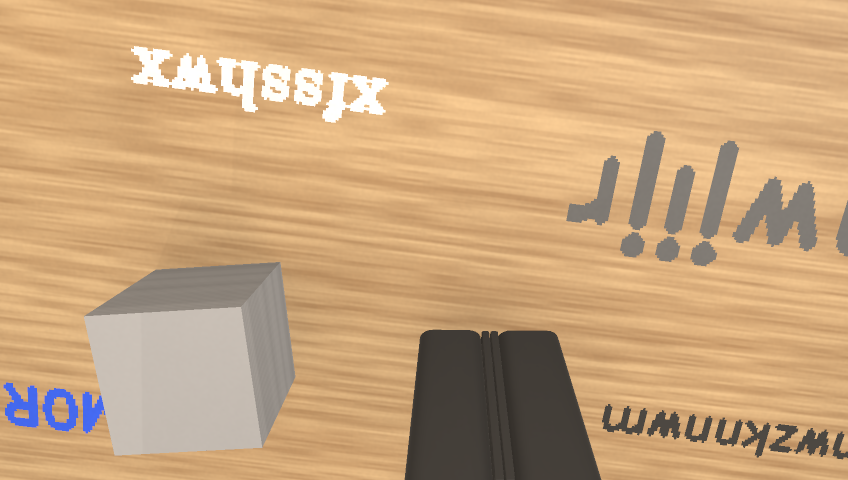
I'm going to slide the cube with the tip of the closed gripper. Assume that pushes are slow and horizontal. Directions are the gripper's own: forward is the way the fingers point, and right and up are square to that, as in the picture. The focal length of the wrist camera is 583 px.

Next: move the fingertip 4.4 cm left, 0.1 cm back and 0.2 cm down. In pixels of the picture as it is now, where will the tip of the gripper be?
(229, 376)

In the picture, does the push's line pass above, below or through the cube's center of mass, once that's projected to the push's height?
Below it

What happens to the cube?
It slides, and turns clockwise by about 20° (seen from above).
